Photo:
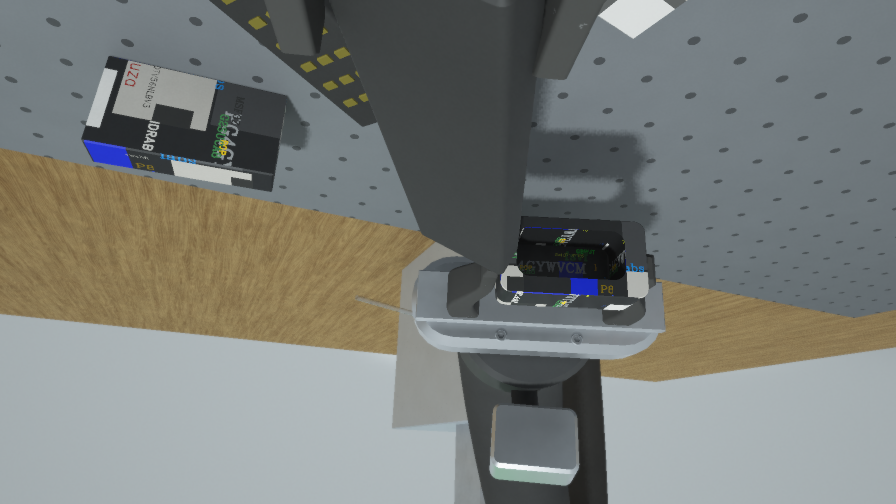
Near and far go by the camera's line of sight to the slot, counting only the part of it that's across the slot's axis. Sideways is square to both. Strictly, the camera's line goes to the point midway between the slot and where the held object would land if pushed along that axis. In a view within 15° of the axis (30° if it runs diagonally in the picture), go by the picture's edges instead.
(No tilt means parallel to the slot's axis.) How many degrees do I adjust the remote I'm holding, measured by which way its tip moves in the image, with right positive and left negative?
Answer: -5.2°

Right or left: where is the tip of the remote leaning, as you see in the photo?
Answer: right

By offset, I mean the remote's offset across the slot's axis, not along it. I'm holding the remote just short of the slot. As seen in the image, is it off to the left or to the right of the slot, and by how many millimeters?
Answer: To the left, 33 mm

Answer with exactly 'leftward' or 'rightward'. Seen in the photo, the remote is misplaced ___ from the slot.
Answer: leftward

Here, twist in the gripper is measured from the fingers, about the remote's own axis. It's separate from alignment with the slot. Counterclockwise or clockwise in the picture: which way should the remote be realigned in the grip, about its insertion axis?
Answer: counterclockwise

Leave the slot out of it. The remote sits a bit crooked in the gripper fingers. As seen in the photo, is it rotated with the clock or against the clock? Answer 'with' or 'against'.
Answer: with

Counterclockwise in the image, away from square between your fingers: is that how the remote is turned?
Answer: No

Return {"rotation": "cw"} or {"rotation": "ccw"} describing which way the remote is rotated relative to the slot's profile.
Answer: {"rotation": "cw"}

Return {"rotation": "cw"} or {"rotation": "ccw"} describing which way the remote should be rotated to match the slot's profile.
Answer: {"rotation": "ccw"}
